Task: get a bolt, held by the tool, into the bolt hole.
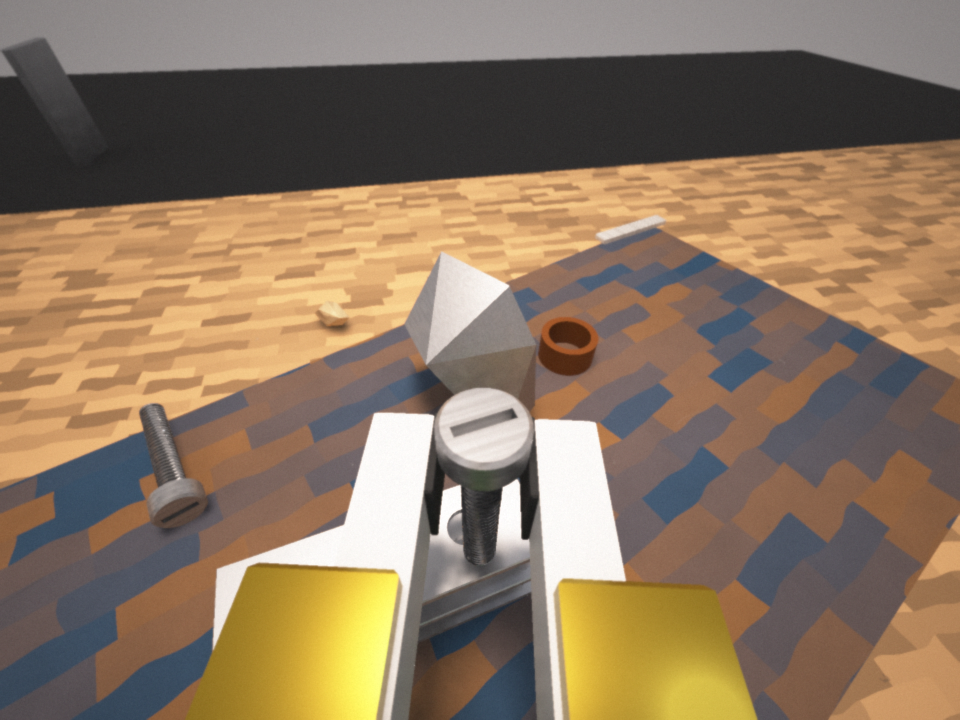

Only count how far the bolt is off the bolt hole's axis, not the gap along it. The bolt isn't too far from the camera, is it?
No, it isn't.
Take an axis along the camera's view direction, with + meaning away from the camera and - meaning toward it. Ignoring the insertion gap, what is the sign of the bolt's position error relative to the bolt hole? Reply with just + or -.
-
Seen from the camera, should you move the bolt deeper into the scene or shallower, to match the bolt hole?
Deeper
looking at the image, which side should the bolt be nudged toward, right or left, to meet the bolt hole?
left
